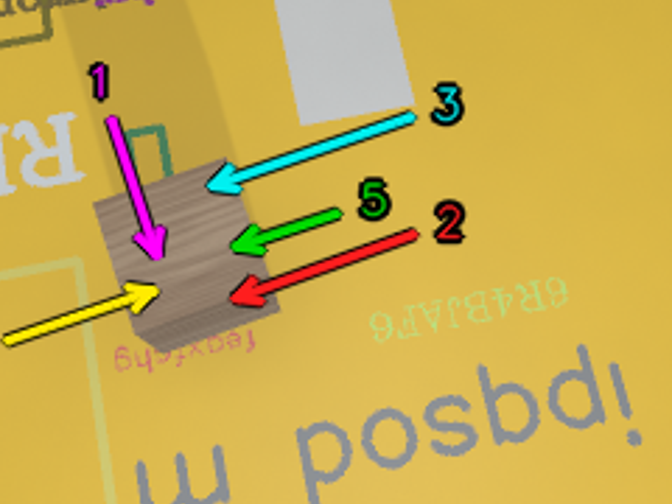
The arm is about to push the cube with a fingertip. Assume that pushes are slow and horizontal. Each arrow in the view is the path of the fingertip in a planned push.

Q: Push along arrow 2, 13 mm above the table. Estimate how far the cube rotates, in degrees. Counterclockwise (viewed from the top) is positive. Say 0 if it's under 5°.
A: -36
